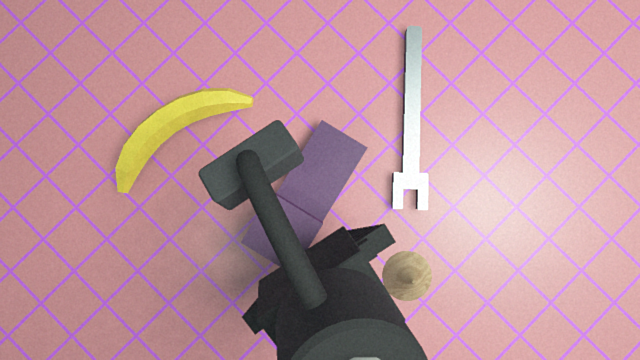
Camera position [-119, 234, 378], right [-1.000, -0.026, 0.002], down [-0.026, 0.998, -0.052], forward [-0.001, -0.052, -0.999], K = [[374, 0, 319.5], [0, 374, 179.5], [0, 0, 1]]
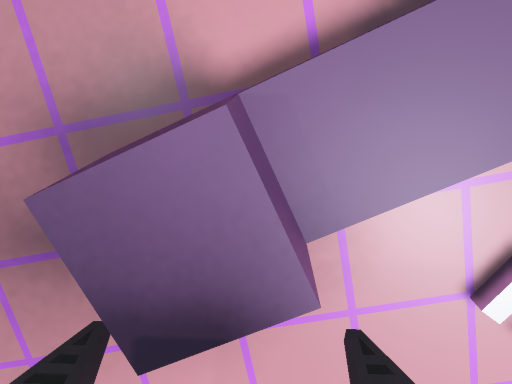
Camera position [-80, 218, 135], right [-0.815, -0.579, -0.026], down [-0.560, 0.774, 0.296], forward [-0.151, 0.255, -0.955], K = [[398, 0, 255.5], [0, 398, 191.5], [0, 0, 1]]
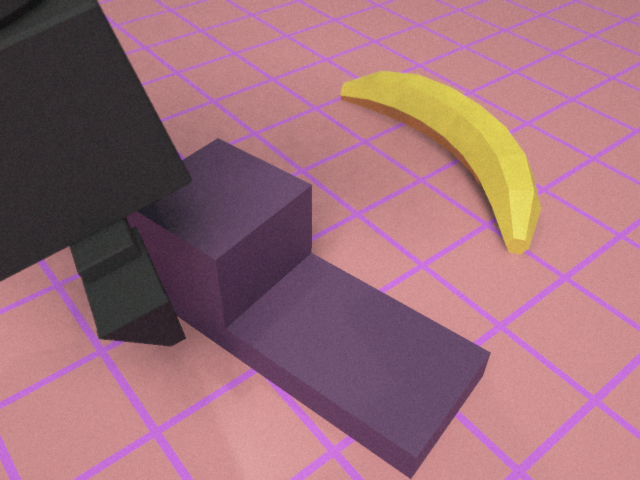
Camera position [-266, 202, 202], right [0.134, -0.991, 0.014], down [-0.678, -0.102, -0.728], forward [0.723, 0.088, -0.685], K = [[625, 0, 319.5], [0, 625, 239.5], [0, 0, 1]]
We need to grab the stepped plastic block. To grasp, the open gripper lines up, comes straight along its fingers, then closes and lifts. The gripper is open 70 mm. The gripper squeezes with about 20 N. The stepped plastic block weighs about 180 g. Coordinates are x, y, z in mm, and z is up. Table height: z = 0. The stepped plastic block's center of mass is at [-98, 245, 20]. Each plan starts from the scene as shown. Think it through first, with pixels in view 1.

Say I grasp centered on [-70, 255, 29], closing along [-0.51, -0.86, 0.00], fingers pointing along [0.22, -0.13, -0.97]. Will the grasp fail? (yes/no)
Open fingertips: [245, 252] and [286, 188]
Their height above the table: 29 mm
Way in: clear.
The fingers overlap it by 24 mm from their tips.
Width at the pads: 50 mm
Once gripped, the pads press on it head-on.
Weight: about 180 g
Center of mass: [297, 210]
The pads can hold that.
Answer: no

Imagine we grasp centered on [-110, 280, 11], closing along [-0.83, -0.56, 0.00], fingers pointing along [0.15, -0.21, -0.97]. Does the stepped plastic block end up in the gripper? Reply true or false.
Open fingertips: [278, 266] and [339, 227]
Their height above the table: 11 mm
Way in: clear.
The fingers overlap it by 41 mm from their tips.
They meet a corner or a slope.
That's too steep for friction to hold.
Answer: false
